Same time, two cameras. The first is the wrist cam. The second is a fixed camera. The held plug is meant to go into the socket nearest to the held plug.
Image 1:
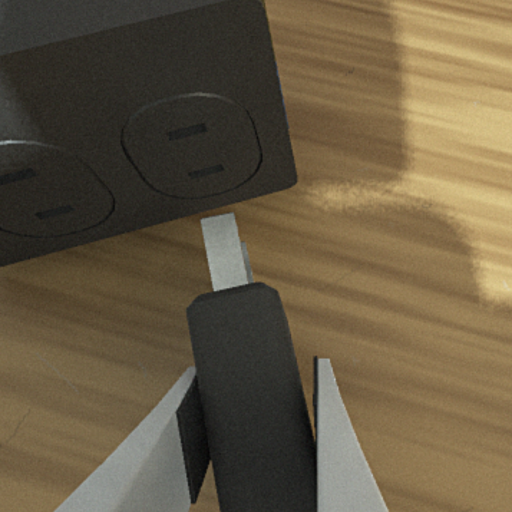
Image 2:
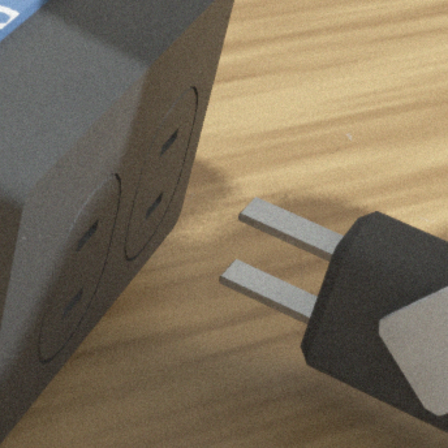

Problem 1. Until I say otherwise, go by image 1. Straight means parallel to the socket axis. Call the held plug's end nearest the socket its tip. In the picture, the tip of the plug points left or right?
right

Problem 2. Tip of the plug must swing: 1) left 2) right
1

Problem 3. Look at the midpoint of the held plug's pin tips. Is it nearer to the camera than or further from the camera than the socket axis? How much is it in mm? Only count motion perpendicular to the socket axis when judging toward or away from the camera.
further, 7 mm

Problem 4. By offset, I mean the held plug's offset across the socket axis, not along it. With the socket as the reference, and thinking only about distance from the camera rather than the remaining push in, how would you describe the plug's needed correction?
Closer to the camera

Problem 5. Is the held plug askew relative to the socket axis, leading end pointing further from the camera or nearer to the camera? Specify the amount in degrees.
nearer, 1°
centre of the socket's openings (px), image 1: [197, 153]
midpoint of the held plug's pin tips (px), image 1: [224, 231]
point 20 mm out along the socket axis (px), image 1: [219, 241]
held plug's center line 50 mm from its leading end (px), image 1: [274, 481]
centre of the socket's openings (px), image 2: [161, 174]
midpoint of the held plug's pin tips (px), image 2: [235, 239]
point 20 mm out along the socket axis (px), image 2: [276, 220]
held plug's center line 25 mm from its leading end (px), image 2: [379, 305]
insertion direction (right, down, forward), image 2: [-0.86, -0.36, 0.37]
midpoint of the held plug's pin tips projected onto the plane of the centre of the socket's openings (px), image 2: [154, 206]
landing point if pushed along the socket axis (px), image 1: [209, 172]
